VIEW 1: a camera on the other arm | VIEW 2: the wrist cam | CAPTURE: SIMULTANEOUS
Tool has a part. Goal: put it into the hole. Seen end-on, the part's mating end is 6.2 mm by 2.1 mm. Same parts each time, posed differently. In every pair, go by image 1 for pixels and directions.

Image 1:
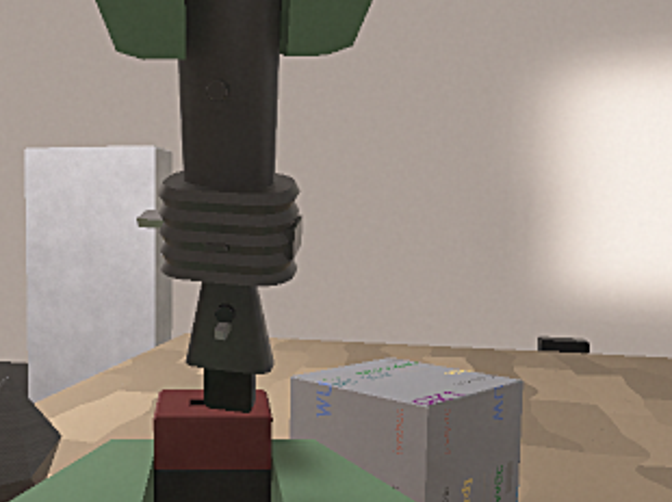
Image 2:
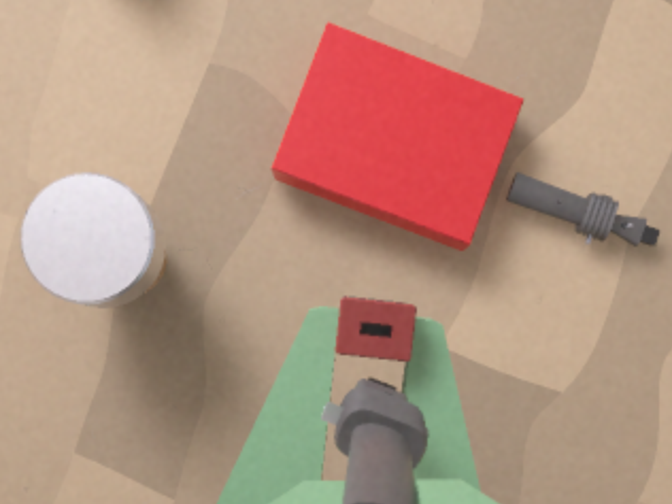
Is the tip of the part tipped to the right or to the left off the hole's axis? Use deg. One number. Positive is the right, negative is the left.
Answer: 1

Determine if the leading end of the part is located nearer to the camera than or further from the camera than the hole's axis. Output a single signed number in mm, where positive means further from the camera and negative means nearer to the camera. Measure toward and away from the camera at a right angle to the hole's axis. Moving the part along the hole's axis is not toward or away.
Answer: -11

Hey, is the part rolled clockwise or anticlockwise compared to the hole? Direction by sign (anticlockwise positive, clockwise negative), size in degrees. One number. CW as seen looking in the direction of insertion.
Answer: -15

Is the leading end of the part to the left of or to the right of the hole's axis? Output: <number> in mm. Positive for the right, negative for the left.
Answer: 2
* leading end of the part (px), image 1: [230, 407]

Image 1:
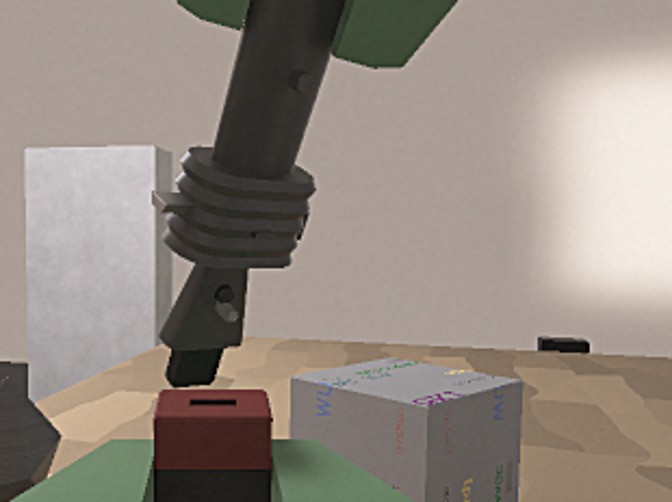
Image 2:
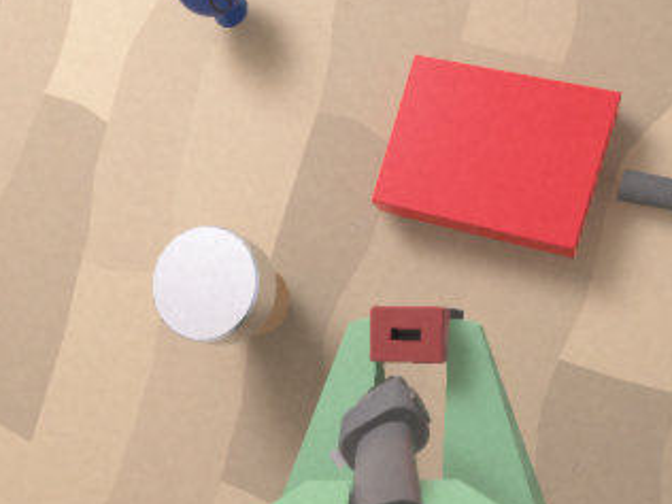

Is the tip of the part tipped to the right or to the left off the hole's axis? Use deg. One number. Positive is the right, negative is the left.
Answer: -14

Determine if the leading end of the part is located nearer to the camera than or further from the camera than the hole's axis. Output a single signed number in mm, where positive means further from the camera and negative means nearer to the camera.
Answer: -11

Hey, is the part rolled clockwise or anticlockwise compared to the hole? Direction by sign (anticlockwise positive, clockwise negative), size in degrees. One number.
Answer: 32

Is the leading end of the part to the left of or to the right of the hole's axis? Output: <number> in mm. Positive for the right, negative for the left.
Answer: -3
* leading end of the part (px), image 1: [188, 382]

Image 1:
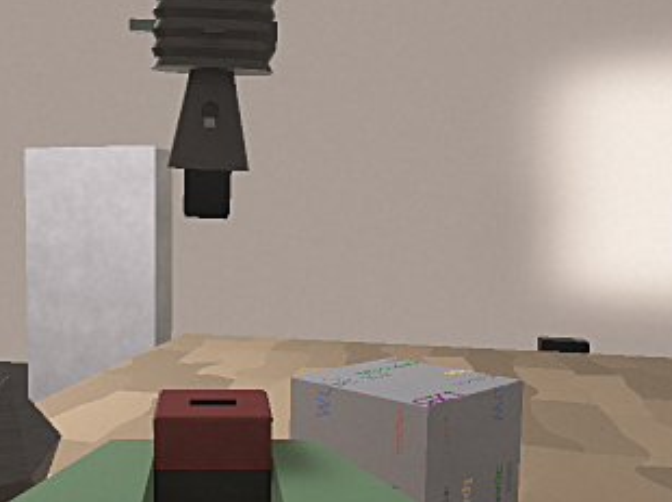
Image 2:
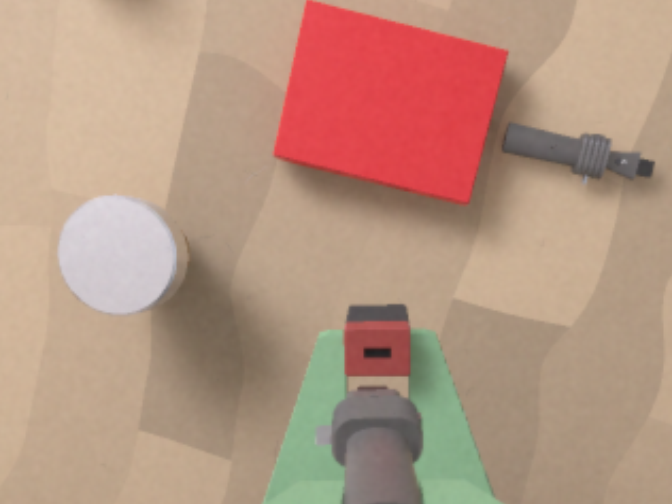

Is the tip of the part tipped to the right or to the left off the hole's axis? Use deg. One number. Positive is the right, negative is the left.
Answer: -2

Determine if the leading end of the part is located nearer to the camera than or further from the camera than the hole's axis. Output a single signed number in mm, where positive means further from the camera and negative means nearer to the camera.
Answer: -1

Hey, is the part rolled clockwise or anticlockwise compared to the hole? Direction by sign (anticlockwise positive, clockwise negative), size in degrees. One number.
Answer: 0

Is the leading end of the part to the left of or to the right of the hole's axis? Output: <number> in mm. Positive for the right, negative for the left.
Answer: -1
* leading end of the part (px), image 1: [206, 217]

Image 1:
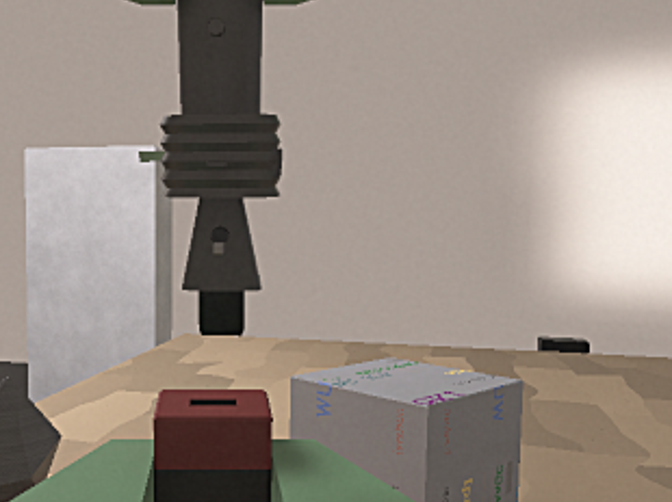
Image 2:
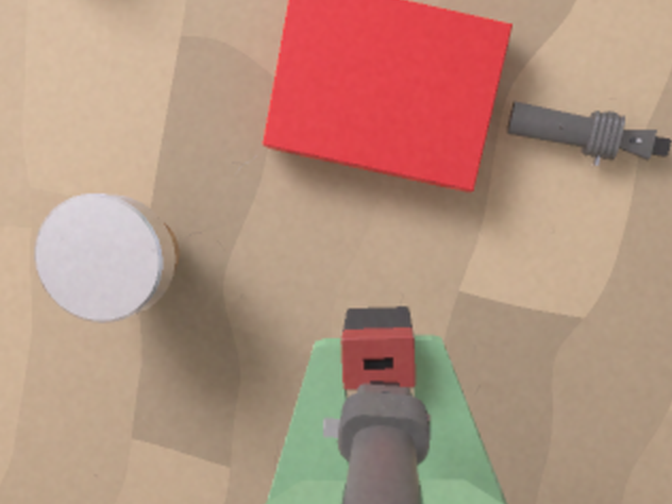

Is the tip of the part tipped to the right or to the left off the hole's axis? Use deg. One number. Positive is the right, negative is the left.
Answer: 1

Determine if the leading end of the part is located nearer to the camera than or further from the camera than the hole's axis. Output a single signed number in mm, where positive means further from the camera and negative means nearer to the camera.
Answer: -1

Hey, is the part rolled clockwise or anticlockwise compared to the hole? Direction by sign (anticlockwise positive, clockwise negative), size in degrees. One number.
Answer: -7

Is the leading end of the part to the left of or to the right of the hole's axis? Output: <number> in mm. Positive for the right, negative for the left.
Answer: 1
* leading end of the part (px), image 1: [222, 333]

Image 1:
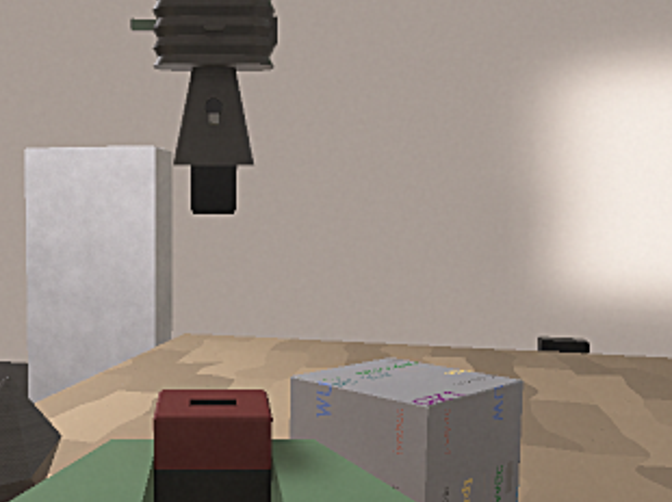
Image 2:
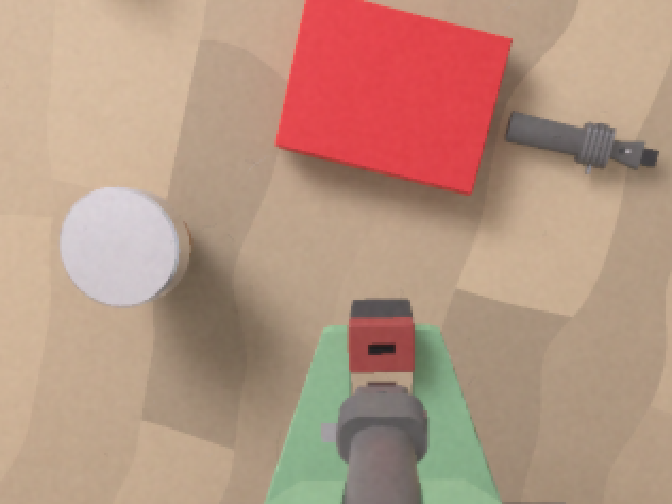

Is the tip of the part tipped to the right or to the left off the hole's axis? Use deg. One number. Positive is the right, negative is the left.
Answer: 0

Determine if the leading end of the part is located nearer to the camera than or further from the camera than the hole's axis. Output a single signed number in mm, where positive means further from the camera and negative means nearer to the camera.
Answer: 0

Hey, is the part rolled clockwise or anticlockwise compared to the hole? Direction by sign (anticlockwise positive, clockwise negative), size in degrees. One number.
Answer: 0

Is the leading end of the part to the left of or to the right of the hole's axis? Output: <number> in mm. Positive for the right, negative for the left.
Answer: 0
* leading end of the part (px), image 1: [213, 213]
